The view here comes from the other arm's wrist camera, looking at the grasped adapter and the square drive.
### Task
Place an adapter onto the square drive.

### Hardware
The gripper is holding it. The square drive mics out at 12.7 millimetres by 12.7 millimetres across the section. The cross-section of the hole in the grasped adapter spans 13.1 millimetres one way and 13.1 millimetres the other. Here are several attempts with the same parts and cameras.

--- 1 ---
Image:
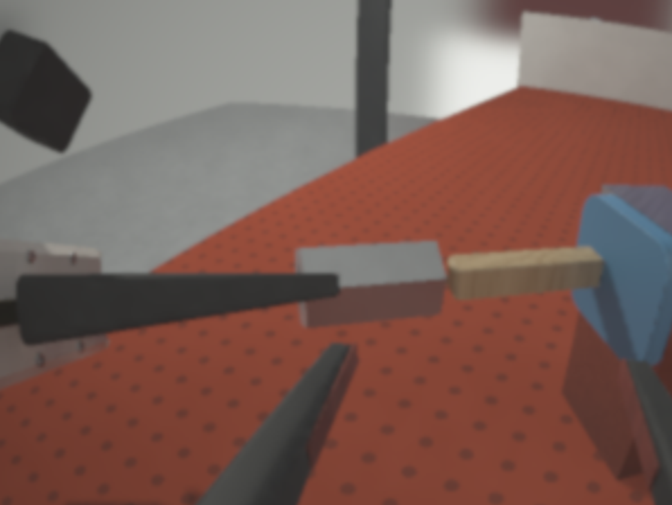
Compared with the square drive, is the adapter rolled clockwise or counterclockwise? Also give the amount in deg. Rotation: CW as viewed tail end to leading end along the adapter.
Clockwise, 3.3°
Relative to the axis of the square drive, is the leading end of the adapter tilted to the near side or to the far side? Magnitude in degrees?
Far side, 9.8°
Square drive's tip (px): (450, 278)

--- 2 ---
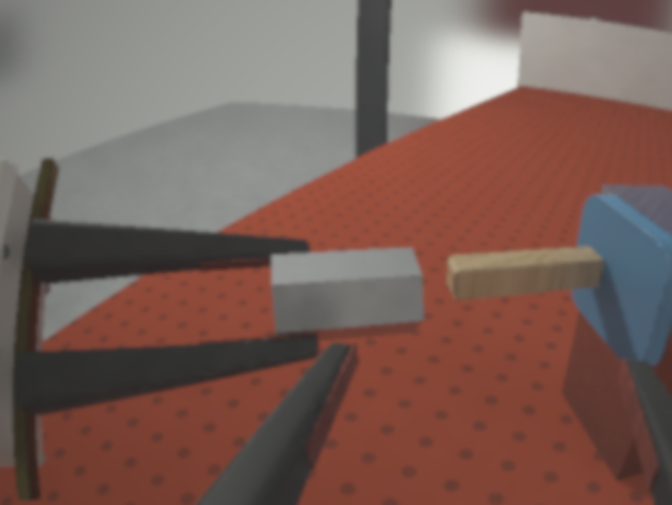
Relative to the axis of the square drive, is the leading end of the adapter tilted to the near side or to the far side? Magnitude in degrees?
Far side, 4.1°
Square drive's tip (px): (450, 278)
